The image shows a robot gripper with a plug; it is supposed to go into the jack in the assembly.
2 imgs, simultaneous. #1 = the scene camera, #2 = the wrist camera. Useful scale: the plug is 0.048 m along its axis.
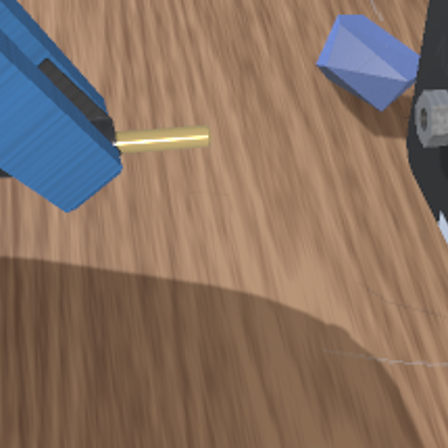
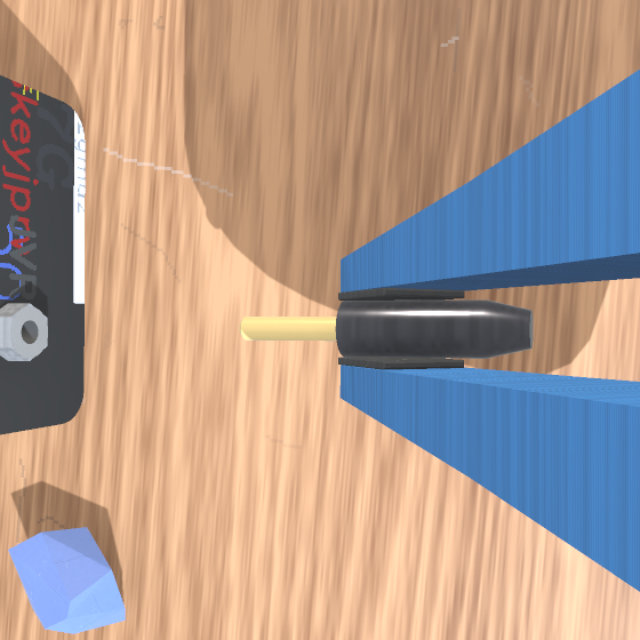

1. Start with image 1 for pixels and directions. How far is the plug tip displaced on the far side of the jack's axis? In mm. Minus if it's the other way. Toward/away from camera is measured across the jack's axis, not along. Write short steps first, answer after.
Image 1: tip at (209, 135), jack at (424, 119)
Image 2: tip at (243, 328), jack at (29, 332)
Let g be the gap along the axis, d the offset away from image 1's camera, and s the offset downward in image 1
s ≈ -0.1 mm
In image 1 it looks 39.2 mm out along the axis: 0.94 g + 0.33 d = 39.2
In image 2 it looks -0.8 mm across the axis (down is positive): 0.82 d - 0.57 s = -0.8
Solving: g = 42.1 mm, d = -1.0 mm
So: -1.0
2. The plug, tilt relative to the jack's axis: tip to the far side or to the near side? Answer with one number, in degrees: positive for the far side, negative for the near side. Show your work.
If it were straight, the plug would be seen about 79° from end-on
It's seen about 79° from end-on
Its back end leans 79 - 79 = 0°
So: 0
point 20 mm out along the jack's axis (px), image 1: (322, 127)
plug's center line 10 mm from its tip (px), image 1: (156, 139)
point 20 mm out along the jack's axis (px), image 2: (128, 332)
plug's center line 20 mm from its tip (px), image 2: (356, 328)
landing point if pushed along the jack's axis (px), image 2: (27, 327)
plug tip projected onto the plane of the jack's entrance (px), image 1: (425, 118)
